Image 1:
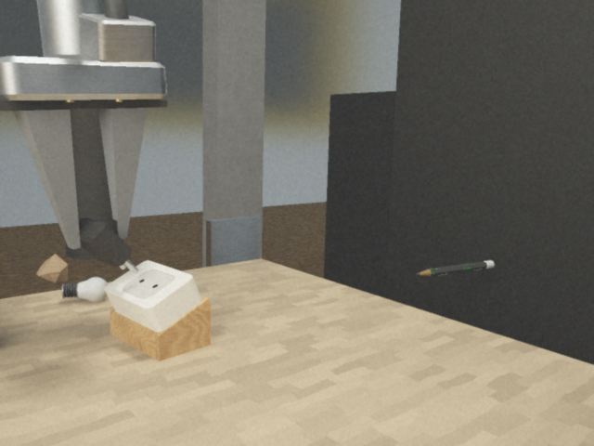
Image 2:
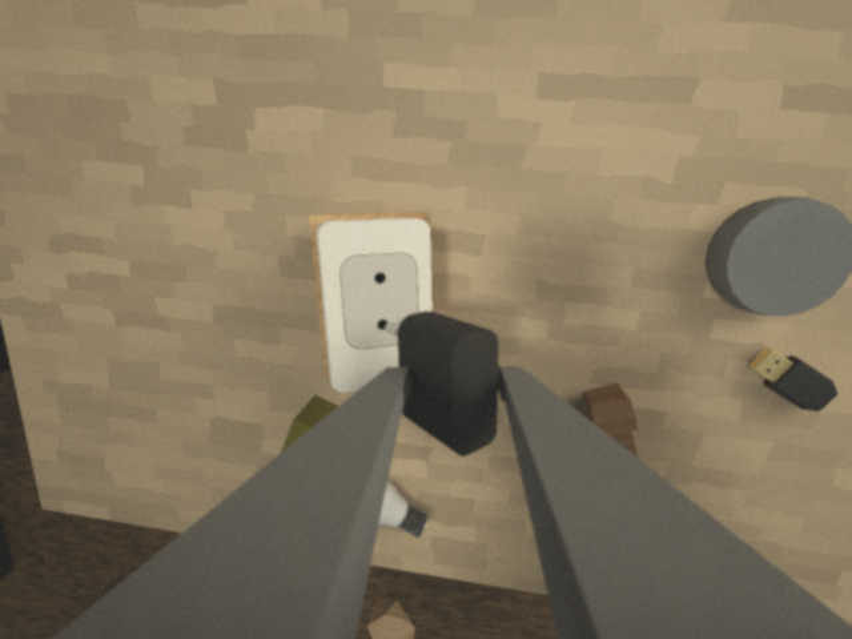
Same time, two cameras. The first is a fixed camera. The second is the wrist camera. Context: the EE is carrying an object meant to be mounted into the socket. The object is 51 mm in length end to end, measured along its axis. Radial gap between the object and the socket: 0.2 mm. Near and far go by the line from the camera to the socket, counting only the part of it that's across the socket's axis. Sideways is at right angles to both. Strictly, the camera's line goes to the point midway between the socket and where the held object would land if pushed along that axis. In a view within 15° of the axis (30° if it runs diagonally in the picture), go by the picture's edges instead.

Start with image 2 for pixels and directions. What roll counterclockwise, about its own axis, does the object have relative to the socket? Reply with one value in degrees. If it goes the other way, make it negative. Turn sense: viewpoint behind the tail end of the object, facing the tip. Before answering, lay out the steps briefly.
Across its tip, its midline runs from (389, 322) to (392, 378)
Matched to the socket, that would run from (389, 322) to (392, 378)
So it's rolled about 0°
=> 0
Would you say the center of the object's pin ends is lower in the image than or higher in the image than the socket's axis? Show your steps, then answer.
Tip at (391, 350), socket at (381, 301)
Gap along the axis ≈ 9.3 mm
Pushed straight in, it lands at (386, 343)
Its miss has a component of 42.1 px toward the bottom of the picture
Scale that way ≈ 2.39 px/mm
Offset = 42.1 / 2.39 = 17.6 mm
=> lower
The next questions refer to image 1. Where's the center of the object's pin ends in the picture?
(130, 269)
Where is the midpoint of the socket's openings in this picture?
(148, 283)
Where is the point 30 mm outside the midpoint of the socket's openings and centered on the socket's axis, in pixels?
(133, 250)
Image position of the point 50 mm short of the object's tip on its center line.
(85, 228)
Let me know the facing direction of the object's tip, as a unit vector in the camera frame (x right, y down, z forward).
[0.46, 0.65, 0.61]
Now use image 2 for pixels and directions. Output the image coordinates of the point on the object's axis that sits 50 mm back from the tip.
(480, 395)
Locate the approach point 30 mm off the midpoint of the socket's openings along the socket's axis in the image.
(397, 321)
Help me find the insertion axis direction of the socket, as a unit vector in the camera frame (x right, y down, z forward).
[-0.29, -0.24, 0.93]
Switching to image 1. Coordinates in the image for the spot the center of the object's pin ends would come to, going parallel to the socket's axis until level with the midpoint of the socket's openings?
(135, 279)
